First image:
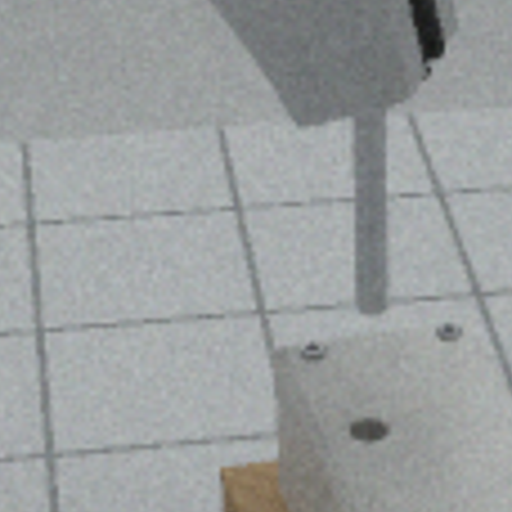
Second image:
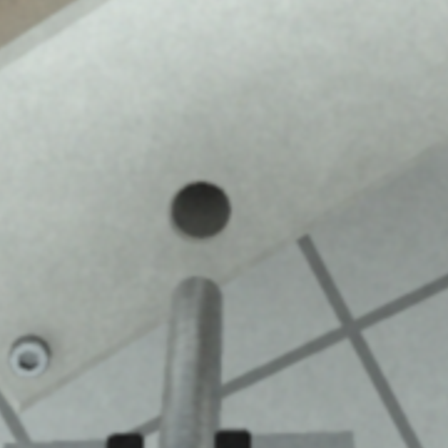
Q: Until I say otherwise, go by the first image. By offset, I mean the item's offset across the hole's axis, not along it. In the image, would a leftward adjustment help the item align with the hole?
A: Yes
